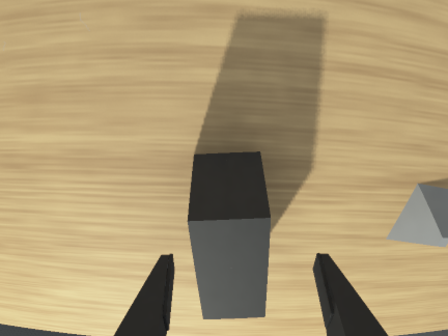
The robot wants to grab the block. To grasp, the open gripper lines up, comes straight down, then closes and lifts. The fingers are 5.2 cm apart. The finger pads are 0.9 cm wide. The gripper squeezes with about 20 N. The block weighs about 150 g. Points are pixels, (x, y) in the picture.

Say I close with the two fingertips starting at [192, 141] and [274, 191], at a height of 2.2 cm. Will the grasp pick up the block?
No.
